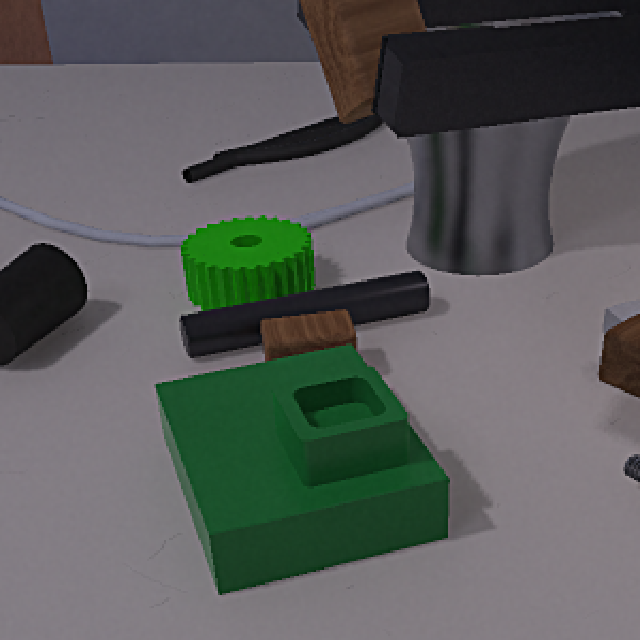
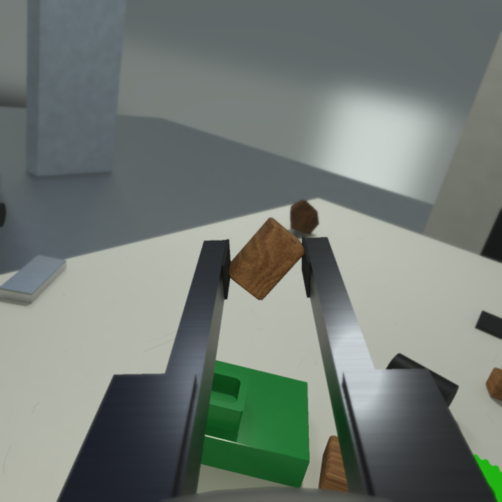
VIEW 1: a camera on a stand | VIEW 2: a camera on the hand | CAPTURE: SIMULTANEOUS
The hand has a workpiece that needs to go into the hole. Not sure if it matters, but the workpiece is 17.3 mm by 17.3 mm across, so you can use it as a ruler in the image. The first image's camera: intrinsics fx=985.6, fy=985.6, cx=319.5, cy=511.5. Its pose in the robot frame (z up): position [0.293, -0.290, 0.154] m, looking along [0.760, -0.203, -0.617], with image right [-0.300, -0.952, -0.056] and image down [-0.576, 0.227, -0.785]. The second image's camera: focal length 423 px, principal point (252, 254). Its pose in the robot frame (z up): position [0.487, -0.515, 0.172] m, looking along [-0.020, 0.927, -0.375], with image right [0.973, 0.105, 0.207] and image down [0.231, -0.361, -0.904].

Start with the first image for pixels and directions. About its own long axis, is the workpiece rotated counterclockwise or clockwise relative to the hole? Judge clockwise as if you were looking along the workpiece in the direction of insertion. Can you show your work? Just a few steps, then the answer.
Across its tip, its midline runs from (355, 114) to (424, 91)
Matched to the hole, that would run from (354, 115) to (426, 90)
So it's rolled about 5° counterclockwise
Answer: counterclockwise
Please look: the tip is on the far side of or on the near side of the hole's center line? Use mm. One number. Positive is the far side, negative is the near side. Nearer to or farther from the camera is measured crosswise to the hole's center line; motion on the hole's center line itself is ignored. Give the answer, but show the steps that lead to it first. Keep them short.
The first image: tip at (390, 103), hole at (338, 401)
The second image: tip at (244, 282), hole at (220, 387)
Let g be the gap along the axis, d the offset away from the first image's camera, and s the offset to the right in the first image
s ≈ 13.1 mm
In the first image it looks 57.8 mm out along the axis: 0.85 g + 0.53 d - 0.02 s = 57.8
In the second image it looks 0.0 mm across the axis (right is positive): 0.94 d - 0.34 s = 0.0
Solving: g = 65.4 mm, d = 4.7 mm
Answer: +4.7
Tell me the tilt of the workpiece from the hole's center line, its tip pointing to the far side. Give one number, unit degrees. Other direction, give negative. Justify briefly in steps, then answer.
If it were straight, the workpiece would be seen about 74° from end-on
It's seen about 97° from end-on
Its tail end leans 97 - 74 = 23° to the far side, so its tip points to the near side
Answer: -23
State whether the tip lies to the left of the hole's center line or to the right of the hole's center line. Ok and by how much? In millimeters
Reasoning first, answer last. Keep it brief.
Tip at (390, 103), hole at (338, 401)
Gap along the axis ≈ 65.2 mm
Pushed straight in, it lands at (393, 388)
Its miss has a component of 55.3 px right
Scale that way ≈ 4.24 px/mm
Offset = 55.3 / 4.24 = 13.0 mm
Answer: 13.0 mm right
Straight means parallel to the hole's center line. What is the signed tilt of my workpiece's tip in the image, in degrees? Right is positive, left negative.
18°
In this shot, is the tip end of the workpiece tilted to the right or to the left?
It's tilted to the right.
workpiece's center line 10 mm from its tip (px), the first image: (373, 51)
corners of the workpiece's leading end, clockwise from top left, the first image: (343, 124), (368, 103), (440, 79), (410, 102)
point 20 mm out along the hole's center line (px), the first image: (334, 324)
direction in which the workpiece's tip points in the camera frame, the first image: [0.34, 0.91, 0.22]
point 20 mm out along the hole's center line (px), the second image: (228, 353)
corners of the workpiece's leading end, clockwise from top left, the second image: (229, 265), (257, 287), (259, 301), (229, 277)
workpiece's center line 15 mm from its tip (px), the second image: (268, 255)
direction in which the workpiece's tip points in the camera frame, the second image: [-0.65, 0.74, 0.19]
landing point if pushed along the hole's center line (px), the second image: (216, 406)
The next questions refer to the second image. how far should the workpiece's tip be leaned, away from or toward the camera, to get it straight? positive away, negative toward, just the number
+10°
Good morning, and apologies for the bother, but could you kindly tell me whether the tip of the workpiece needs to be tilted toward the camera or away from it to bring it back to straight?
Away
